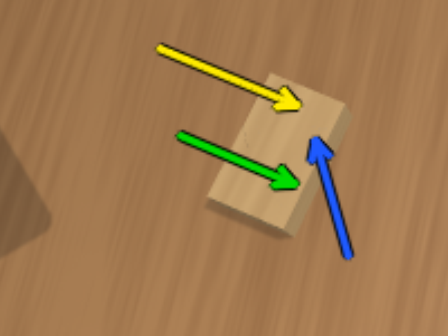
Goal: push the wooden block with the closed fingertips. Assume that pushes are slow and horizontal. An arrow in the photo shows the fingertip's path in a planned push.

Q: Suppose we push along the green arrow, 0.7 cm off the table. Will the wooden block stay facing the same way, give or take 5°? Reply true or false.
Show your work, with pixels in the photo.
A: The push goes from (180, 135) to (294, 184).
In the photo, it goes mostly right.
The center of mass is at (282, 155).
The push's line passes below the center of mass.
Pushing right, below the center of mass, turns it counterclockwise.
Answer: false
